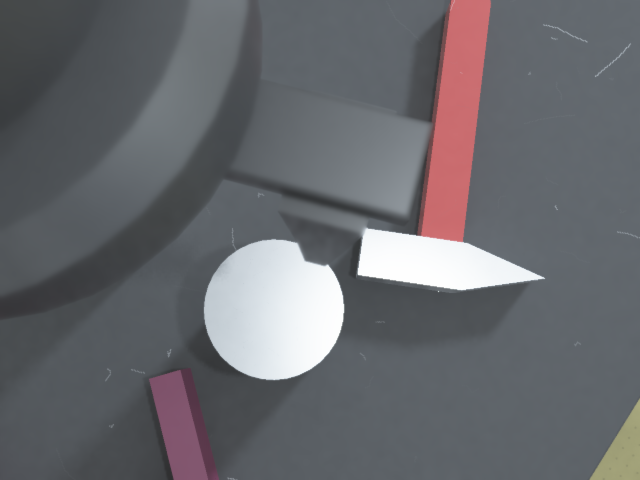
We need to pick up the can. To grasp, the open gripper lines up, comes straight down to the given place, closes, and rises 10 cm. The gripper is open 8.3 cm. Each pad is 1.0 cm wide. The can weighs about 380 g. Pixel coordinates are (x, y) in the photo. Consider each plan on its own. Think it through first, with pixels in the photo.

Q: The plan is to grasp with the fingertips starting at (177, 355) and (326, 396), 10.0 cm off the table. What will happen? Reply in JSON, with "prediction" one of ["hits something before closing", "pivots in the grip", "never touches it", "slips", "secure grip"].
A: Way in: clear.
The fingers overlap it by 1.0 cm from their tips.
They meet a corner or a slope.
That's too steep for friction to hold.
Answer: {"prediction": "slips"}

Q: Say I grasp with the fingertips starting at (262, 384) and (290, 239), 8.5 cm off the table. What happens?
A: Way in: clear.
The fingers overlap it by 2.5 cm from their tips.
Width at the pads: 7.3 cm
Once gripped, the pads press on it head-on.
Weight: about 380 g
Center of mass: (280, 312), 0.2 cm horizontally from the middle of where it's gripped
The pads can hold that.
Answer: It's held firmly, and lifts cleanly.

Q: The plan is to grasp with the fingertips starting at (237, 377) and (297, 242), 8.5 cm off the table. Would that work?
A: Way in: clear.
The fingers overlap it by 2.5 cm from their tips.
Width at the pads: 7.3 cm
Once gripped, the pads press on it head-on.
Weight: about 380 g
Center of mass: (280, 312), 0.6 cm horizontally from the middle of where it's gripped
The pads can hold that.
Answer: Yes.

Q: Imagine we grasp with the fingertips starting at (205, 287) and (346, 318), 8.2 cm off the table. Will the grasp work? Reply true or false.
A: Way in: clear.
The fingers overlap it by 2.8 cm from their tips.
Width at the pads: 7.3 cm
Once gripped, the pads press on it head-on.
Weight: about 380 g
Center of mass: (280, 312), 0.5 cm horizontally from the middle of where it's gripped
The pads can hold that.
Answer: true
